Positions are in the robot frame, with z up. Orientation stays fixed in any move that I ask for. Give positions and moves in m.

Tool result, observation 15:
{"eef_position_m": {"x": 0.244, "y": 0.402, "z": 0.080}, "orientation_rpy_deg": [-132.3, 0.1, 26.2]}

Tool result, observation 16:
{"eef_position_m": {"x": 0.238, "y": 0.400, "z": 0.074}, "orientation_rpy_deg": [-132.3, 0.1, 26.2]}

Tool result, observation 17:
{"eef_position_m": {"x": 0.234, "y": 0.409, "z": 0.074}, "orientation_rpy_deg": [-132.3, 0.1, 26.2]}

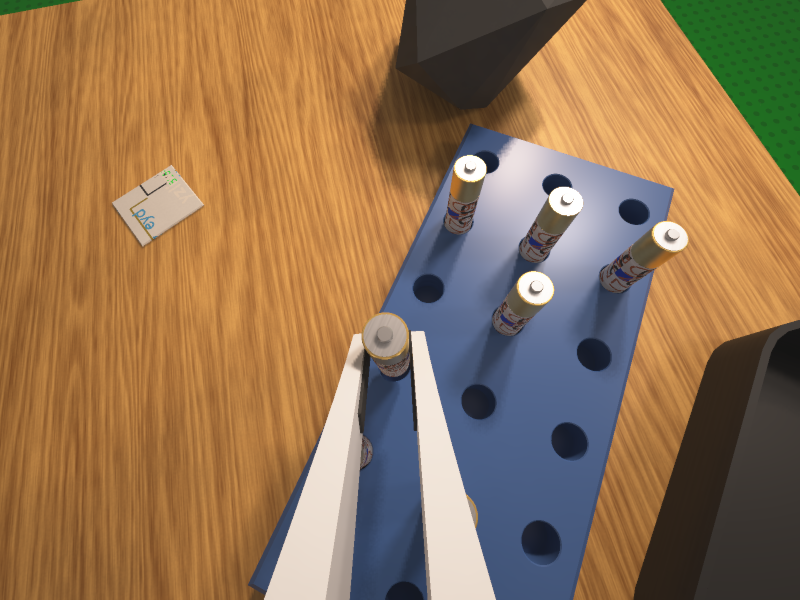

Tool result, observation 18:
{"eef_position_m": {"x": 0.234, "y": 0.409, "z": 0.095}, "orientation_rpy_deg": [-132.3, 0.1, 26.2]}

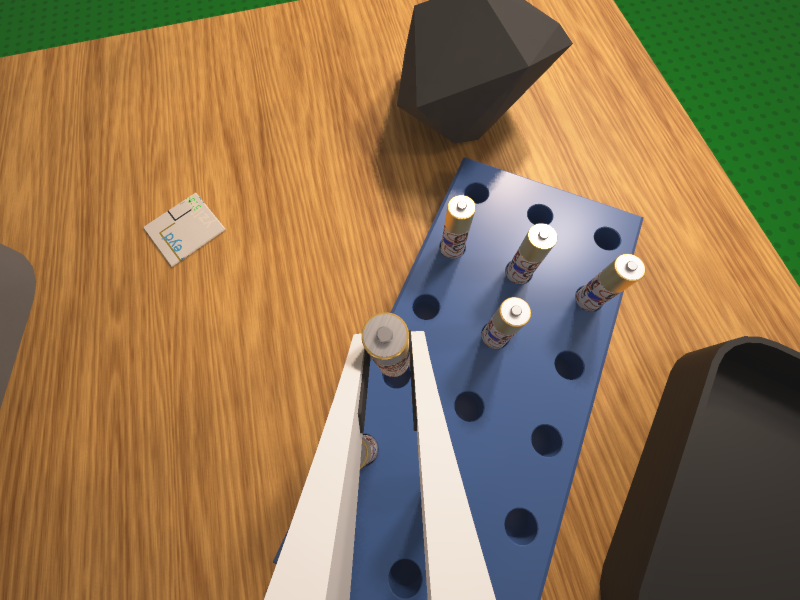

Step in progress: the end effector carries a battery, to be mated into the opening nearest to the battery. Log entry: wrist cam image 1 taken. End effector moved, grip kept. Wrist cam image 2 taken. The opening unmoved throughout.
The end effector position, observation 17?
{"x": 0.234, "y": 0.409, "z": 0.074}
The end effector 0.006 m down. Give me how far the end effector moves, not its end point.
{"x": 0.000, "y": 0.000, "z": -0.006}
